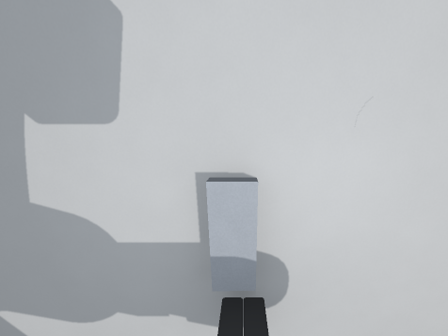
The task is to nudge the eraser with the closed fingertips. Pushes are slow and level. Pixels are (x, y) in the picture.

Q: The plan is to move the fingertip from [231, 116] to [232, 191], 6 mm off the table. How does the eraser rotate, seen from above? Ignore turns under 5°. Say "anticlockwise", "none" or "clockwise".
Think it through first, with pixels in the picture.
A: In the picture, it goes mostly down.
The center of mass is at [233, 236].
The push's line passes through the center of mass.
Pushing down, through the center of mass, slides it with almost no turn.
Answer: none
